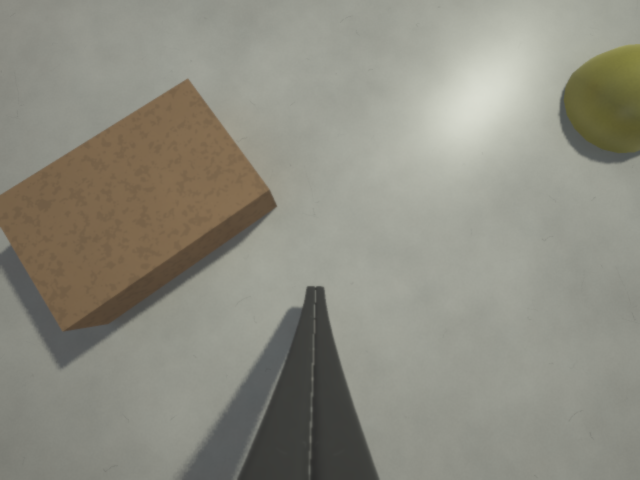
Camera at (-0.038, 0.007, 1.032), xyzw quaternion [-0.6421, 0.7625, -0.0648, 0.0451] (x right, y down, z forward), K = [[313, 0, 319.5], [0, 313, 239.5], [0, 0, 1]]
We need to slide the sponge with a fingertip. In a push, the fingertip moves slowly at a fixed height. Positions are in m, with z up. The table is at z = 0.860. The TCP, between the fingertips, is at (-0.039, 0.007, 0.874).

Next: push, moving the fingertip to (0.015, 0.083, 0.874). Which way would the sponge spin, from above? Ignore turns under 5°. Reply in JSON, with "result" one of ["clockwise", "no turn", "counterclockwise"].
{"result": "no turn"}

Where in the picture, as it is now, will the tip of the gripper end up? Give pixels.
(152, 211)

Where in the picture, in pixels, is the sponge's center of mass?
(146, 205)
